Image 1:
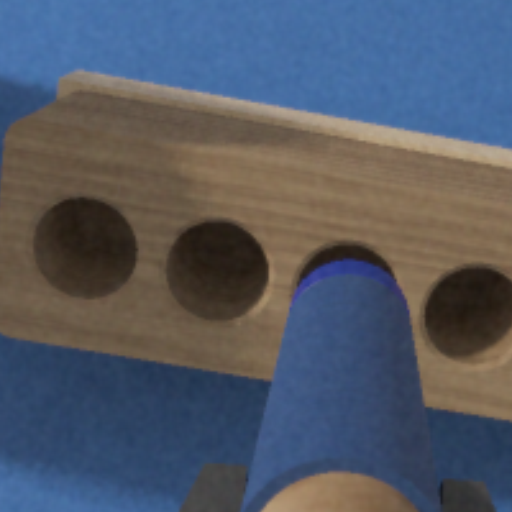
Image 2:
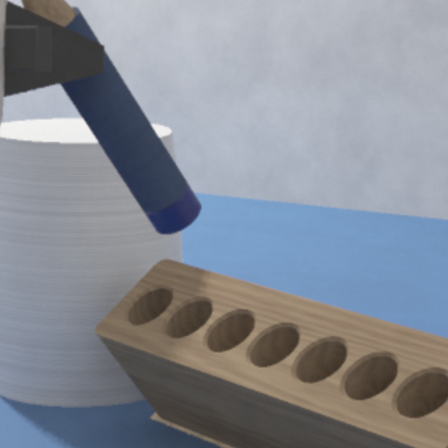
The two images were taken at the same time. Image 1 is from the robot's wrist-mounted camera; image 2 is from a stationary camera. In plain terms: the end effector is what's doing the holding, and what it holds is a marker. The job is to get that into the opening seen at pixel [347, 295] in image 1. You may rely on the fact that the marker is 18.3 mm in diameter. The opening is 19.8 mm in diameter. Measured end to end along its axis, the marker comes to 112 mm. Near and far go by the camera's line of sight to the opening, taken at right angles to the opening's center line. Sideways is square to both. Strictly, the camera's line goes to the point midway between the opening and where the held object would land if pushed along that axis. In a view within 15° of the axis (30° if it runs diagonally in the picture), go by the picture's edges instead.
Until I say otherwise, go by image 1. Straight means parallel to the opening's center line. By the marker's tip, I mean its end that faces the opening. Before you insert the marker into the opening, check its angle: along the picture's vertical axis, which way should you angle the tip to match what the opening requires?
Up
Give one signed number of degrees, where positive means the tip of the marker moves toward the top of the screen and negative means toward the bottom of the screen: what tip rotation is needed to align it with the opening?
2
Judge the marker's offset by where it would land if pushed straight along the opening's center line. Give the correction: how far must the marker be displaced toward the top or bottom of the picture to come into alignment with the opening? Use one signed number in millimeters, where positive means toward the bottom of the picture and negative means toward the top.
+9.5 mm
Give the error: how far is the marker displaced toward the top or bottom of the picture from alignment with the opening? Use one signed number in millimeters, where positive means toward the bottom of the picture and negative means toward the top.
-9.5 mm
